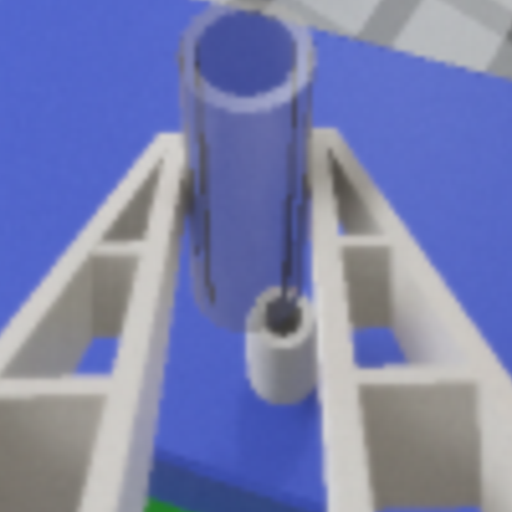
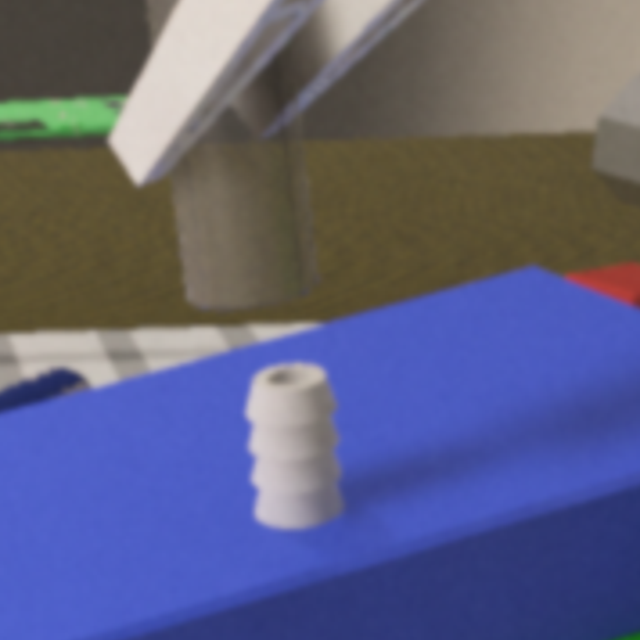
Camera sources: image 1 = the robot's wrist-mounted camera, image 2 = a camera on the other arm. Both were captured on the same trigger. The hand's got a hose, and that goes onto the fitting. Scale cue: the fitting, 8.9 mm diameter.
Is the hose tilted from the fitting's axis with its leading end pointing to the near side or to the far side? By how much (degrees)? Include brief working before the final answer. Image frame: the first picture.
Leading end at [247, 278]
30 mm back along its center line: [246, 116]
If it were straight, that would be at [239, 139]
The difference has a component of 22.5 px to the far side
At about 9.85 px/mm, that's 22.5 / 9.85 = 2.3 mm
Its rear end leans asin(2.3 / 30) = 4° that way, so its leading end points to the near side
So: 4° to the near side
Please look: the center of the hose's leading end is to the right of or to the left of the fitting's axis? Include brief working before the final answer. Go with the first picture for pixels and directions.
Leading end at [247, 278], fitting at [283, 316]
Gap along the axis ≈ 10.1 mm
Pushed straight on, it lands at [250, 316]
Its miss has a component of 32.9 px left
Scale that way ≈ 8.78 px/mm
Offset = 32.9 / 8.78 = 3.7 mm
So: left
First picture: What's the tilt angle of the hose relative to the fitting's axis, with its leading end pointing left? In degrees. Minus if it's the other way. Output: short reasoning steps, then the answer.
Leading end at [247, 278]
30 mm back along its center line: [246, 116]
If it were straight, that would be at [239, 139]
The difference has a component of 8.1 px right
At about 10.7 px/mm, that's 8.1 / 10.7 = 0.8 mm
Its rear end leans asin(0.8 / 30) = 2° that way, so its leading end points left
So: 2
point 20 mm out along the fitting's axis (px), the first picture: [281, 237]
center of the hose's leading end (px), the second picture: [252, 291]
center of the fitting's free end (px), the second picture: [289, 377]
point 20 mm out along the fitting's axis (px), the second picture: [273, 180]
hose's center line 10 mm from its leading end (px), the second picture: [240, 189]
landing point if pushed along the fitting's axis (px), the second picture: [261, 389]
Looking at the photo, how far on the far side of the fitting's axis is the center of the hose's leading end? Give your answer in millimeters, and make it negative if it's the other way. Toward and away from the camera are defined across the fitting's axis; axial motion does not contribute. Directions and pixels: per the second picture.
-2.5
